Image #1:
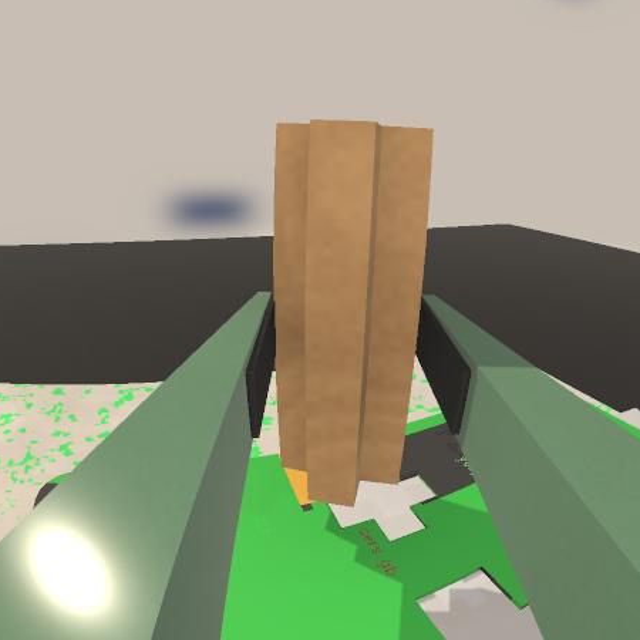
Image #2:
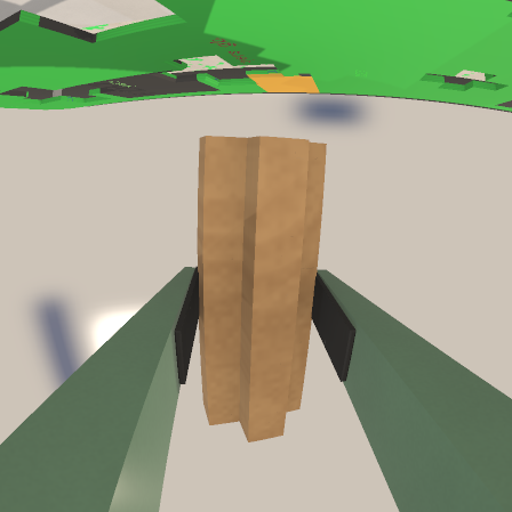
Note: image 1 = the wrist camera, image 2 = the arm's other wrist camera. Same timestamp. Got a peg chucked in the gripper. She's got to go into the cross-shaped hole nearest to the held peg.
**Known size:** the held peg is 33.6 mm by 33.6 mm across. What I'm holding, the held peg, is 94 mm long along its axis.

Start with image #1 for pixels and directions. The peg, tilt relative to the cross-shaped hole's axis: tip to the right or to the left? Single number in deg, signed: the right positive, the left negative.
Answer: -1
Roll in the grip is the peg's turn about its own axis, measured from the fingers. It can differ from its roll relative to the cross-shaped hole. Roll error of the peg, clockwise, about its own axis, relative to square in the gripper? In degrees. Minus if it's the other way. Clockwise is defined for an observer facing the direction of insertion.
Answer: +14
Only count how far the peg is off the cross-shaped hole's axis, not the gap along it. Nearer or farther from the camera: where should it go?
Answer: farther
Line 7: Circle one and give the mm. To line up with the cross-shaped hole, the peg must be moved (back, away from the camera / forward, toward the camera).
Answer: Back, away from the camera, 3.6 mm
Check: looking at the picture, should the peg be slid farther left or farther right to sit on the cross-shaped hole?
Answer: Farther right
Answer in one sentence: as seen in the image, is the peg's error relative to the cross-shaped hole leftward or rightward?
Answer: Its error is leftward.
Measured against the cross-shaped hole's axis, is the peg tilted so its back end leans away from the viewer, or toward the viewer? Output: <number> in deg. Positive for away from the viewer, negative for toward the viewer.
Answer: -1
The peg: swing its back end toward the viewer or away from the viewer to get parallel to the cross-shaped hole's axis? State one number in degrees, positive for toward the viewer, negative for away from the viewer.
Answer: -1
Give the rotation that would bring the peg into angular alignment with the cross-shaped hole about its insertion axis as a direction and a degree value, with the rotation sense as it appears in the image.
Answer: anticlockwise 33 deg
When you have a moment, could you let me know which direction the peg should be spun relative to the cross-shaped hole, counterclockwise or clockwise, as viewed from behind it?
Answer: Counterclockwise
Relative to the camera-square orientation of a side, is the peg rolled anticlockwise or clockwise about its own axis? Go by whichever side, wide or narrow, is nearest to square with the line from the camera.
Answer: Clockwise
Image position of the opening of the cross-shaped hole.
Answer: (383, 498)
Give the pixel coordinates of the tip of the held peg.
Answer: (342, 463)
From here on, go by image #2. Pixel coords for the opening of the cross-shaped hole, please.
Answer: (217, 73)
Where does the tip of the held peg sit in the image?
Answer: (262, 139)
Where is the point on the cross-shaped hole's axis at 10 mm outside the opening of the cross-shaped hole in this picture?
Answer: (215, 107)
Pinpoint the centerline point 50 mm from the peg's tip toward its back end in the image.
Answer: (255, 306)
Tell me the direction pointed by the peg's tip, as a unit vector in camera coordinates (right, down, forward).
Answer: [0.05, -0.99, -0.15]
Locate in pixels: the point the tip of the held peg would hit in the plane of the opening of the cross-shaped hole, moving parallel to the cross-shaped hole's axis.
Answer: (264, 73)
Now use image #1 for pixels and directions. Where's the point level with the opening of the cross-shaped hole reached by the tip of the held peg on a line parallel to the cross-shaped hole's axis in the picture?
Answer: (342, 504)
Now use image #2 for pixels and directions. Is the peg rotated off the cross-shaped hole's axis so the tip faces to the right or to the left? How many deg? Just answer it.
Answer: Right, 1°
